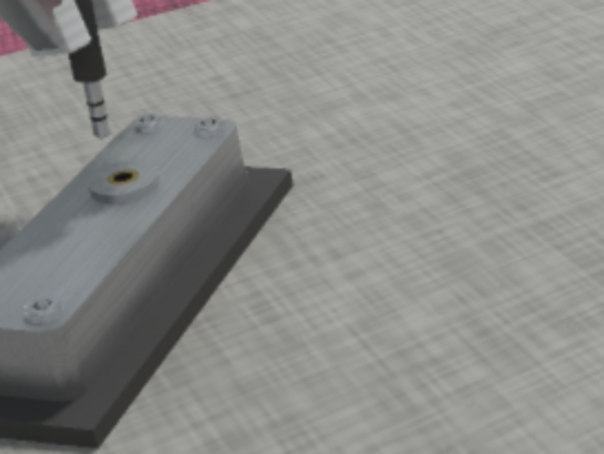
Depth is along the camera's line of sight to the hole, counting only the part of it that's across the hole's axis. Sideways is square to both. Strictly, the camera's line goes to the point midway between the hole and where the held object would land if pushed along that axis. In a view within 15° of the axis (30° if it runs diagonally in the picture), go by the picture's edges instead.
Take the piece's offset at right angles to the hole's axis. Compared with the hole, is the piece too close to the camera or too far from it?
Too far
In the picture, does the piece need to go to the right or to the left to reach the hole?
It needs to go to the right.
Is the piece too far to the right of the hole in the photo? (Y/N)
N
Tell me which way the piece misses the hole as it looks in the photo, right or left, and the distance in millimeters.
Left, 1.9 millimeters
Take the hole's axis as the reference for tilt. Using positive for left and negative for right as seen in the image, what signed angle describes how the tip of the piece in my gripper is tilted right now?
2°
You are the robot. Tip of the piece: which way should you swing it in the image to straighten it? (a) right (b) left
a
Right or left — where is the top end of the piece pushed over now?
It is pushed over to the right.
